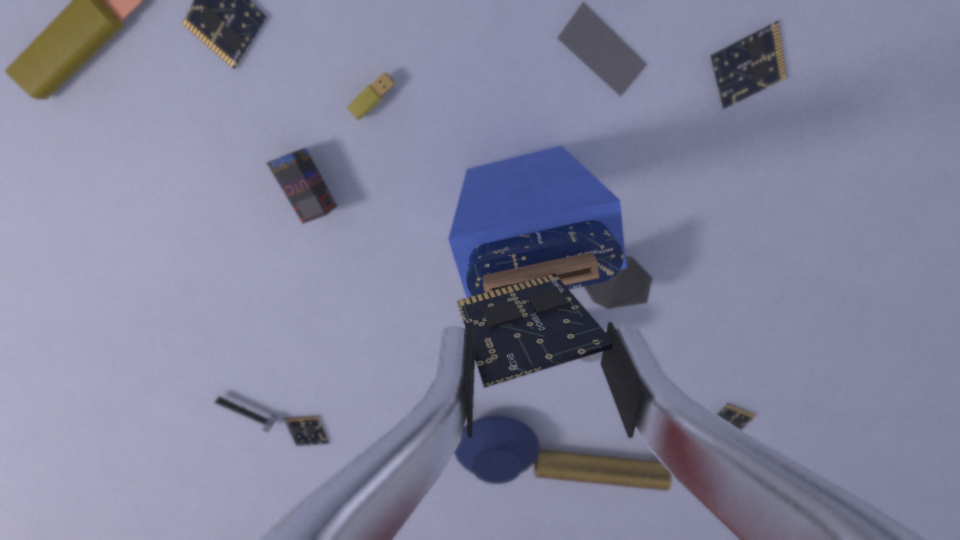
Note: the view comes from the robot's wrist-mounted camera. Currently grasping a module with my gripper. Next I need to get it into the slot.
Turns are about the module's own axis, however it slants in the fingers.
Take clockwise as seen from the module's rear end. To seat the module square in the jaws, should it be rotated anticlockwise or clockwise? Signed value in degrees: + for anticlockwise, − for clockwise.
-10
